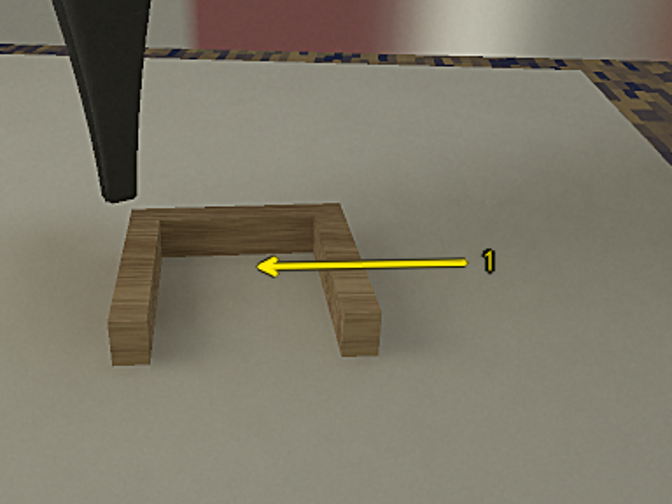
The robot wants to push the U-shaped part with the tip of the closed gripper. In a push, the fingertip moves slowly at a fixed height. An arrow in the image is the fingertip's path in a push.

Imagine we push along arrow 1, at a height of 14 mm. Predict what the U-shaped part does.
It slides, and turns clockwise by about 10° (seen from above).
